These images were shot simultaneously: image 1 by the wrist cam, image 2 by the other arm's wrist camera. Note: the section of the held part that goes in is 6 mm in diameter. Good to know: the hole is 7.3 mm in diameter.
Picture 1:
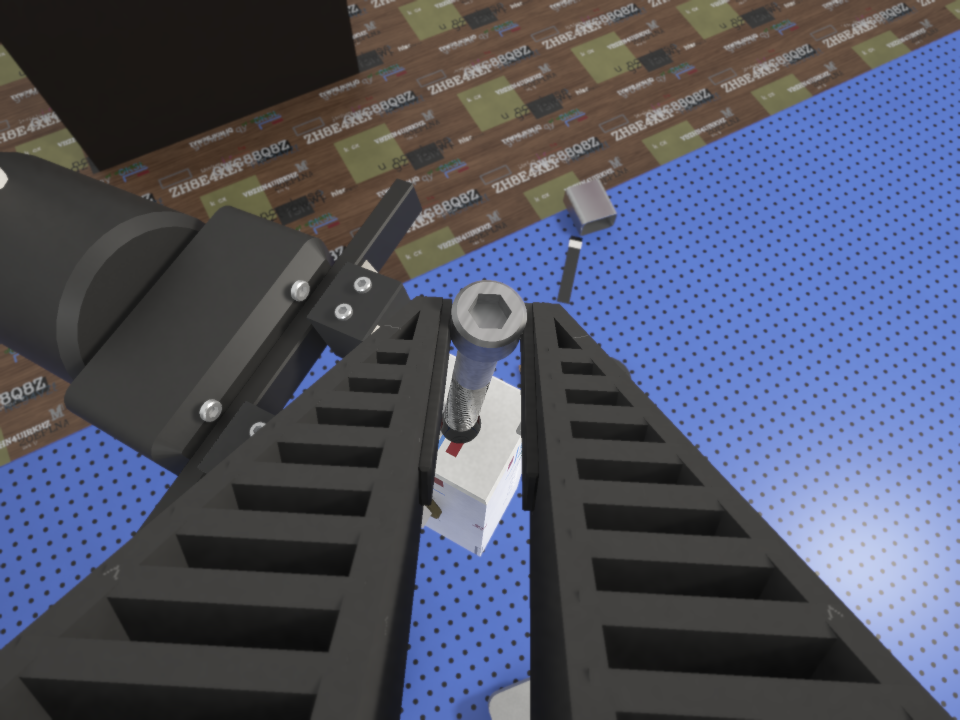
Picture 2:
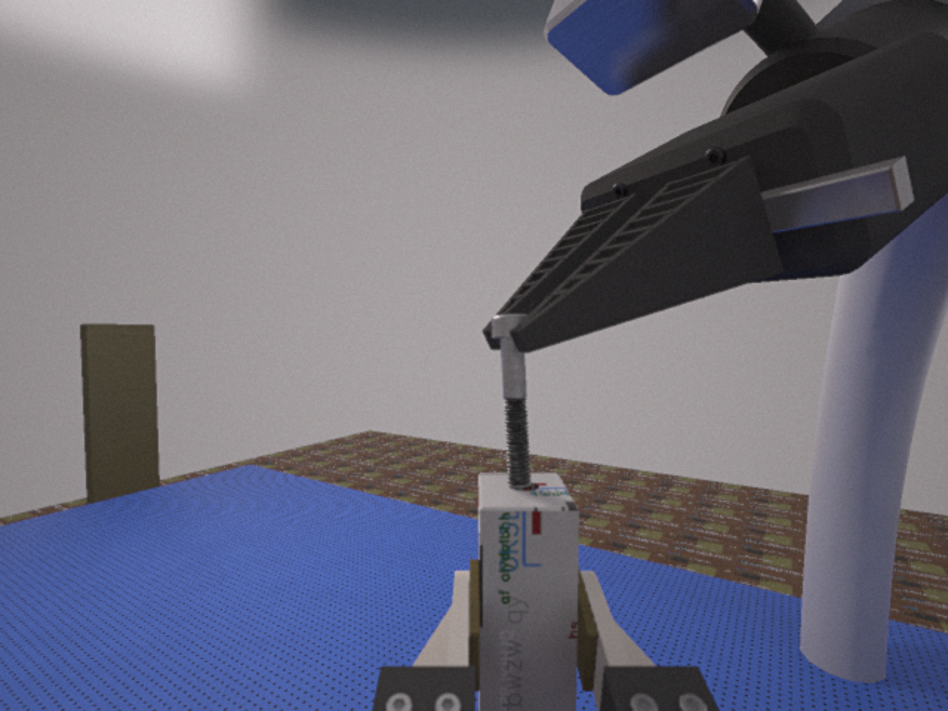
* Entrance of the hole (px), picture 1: [460, 423]
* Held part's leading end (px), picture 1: [460, 416]
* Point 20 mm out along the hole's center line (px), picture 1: [458, 383]
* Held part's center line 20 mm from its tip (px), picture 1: [472, 374]
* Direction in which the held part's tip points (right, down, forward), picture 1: [-0.11, 0.39, 0.92]
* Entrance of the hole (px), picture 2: [523, 486]
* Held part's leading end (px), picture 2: [519, 485]
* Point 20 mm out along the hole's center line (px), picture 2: [524, 404]
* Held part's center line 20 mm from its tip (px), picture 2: [515, 402]
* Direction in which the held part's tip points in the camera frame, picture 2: [0.05, 1.00, -0.02]
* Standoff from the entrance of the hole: 0 mm
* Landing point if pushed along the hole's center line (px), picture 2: [519, 486]
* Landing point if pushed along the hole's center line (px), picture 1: [460, 416]
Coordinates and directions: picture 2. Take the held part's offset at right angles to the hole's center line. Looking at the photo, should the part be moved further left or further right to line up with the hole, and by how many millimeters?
Further right, 1 mm
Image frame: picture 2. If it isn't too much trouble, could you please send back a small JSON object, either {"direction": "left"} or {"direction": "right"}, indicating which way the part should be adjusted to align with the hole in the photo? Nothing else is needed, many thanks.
{"direction": "right"}
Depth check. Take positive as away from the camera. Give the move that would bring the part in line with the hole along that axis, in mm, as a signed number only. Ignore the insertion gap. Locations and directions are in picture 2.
+1
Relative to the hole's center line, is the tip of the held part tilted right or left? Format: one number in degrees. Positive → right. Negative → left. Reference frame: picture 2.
3.3
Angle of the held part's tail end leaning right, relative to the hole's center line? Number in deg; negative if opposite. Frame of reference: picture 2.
-3.3
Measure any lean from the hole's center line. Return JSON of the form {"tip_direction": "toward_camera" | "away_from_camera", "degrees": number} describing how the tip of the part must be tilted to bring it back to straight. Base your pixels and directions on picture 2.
{"tip_direction": "away_from_camera", "degrees": 4.6}
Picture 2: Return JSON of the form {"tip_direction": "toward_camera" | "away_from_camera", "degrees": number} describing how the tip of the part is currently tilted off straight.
{"tip_direction": "toward_camera", "degrees": 4.6}
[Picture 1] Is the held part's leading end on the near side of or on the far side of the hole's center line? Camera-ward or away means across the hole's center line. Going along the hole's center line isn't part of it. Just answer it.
Far side
